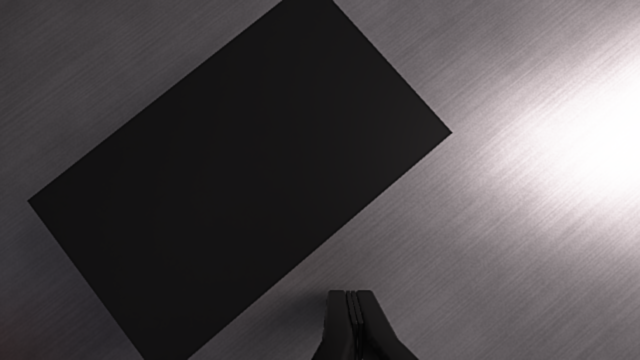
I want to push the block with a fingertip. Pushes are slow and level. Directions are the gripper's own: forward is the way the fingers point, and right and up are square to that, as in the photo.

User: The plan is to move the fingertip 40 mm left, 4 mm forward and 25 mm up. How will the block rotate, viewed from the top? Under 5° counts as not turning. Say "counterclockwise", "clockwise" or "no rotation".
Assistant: clockwise

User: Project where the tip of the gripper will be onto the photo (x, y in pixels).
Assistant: [236, 233]

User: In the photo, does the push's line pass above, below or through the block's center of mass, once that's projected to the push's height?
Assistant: Below it
